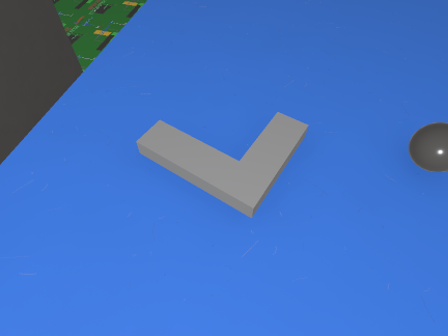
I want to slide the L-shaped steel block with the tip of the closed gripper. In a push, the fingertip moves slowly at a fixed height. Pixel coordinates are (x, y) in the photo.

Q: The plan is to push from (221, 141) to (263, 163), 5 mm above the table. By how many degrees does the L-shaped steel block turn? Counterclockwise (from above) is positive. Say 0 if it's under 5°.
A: -11

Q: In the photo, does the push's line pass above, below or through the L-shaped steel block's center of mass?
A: Above it

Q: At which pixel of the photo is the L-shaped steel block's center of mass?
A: (229, 158)

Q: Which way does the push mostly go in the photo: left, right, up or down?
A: right
